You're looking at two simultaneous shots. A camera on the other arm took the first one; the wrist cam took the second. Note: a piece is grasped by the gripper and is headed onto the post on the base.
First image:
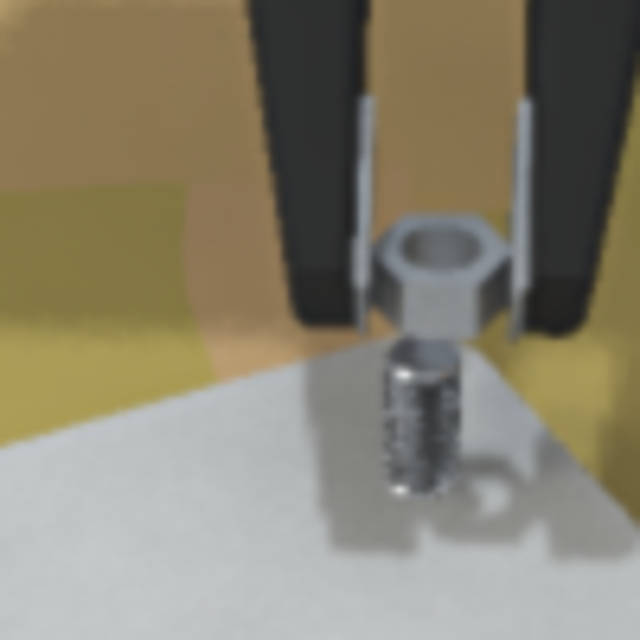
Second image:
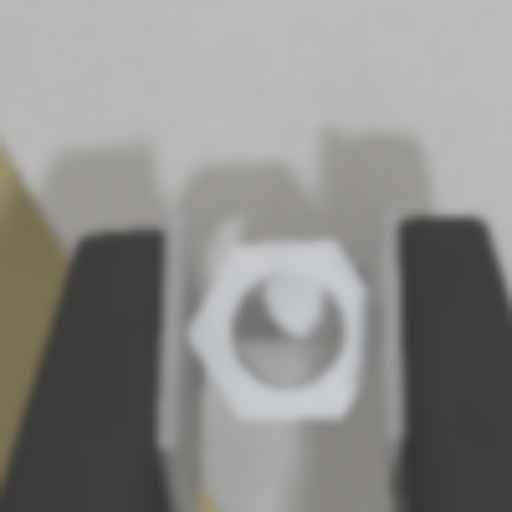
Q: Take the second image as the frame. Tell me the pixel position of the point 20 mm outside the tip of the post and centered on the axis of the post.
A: (294, 287)
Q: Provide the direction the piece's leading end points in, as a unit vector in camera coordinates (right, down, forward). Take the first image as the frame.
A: [-0.03, 0.73, 0.68]
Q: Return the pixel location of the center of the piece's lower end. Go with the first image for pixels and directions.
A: (439, 304)
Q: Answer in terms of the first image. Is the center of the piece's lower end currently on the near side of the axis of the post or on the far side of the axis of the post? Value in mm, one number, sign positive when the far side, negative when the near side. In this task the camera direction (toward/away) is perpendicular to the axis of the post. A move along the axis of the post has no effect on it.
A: 2.3
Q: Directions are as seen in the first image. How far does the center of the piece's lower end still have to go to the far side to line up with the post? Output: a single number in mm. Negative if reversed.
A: -2.3
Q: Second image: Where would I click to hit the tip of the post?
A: (312, 289)
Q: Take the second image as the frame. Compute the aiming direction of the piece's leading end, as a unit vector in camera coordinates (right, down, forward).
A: [0.02, 0.04, 1.00]
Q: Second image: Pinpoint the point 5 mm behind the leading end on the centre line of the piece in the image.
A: (288, 330)
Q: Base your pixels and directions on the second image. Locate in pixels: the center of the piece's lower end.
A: (292, 329)
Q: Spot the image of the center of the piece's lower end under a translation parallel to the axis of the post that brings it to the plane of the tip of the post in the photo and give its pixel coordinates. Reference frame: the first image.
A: (438, 337)
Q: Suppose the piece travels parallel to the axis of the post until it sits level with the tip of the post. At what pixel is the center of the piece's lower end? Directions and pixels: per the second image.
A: (295, 329)
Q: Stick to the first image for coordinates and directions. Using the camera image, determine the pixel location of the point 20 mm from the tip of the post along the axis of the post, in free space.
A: (430, 127)
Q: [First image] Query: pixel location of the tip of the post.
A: (423, 354)
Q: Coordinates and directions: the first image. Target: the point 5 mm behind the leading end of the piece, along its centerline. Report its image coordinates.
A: (441, 249)
